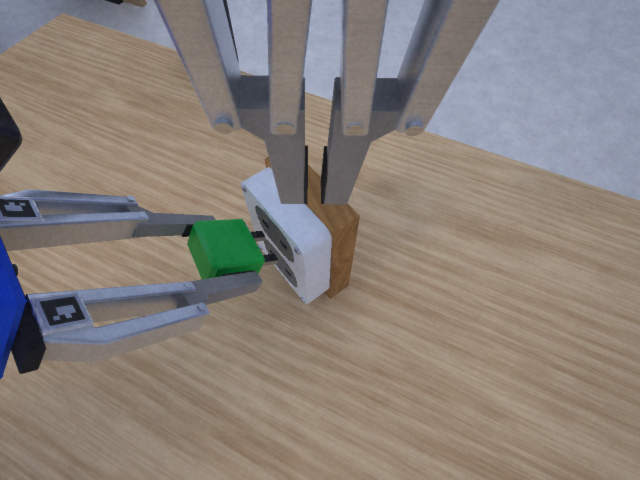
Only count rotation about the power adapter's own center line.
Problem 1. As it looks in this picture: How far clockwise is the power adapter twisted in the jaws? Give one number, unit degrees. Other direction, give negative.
3
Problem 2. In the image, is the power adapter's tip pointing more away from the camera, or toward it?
away
